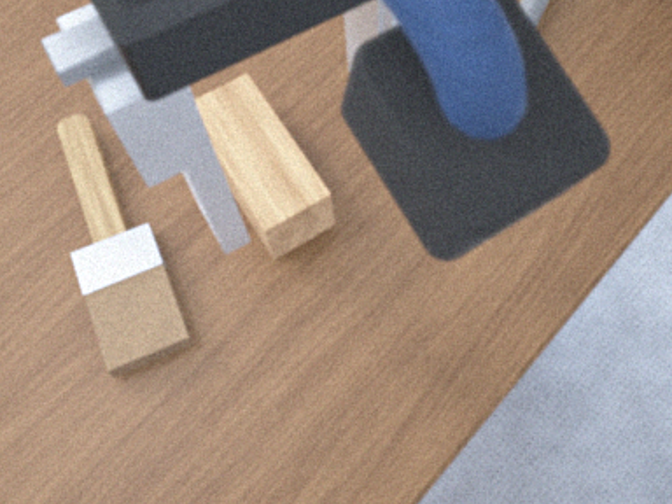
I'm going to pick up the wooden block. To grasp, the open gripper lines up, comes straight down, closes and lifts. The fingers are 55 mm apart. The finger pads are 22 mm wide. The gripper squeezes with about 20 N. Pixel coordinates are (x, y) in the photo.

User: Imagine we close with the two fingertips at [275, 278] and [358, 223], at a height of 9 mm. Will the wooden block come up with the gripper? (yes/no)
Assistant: no
